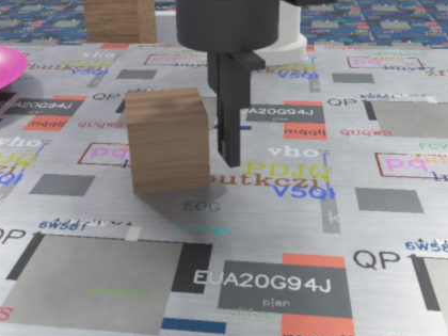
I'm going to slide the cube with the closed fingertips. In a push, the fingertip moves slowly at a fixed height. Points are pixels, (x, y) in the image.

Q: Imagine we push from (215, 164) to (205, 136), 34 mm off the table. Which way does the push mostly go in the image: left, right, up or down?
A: up

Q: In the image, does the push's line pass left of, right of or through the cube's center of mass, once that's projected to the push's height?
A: Right of it

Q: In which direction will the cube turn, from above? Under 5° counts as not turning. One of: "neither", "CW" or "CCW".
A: CCW
